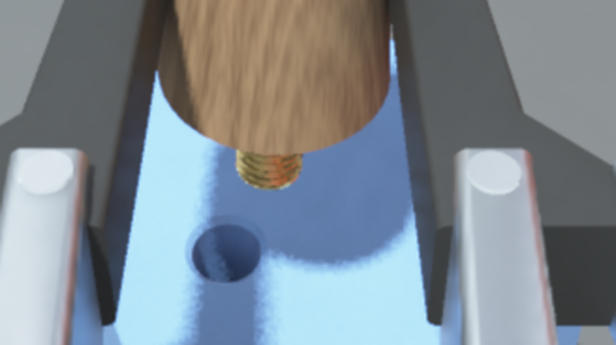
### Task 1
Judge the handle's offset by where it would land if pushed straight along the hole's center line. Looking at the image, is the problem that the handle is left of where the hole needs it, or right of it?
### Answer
It's right of it.
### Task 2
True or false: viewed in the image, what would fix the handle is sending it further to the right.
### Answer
False
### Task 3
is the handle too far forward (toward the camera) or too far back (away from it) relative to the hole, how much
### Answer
too far forward, 4 mm
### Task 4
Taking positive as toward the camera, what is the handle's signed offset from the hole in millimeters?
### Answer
+4 mm
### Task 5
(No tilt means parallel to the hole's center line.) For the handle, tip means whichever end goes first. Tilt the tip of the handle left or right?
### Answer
Right
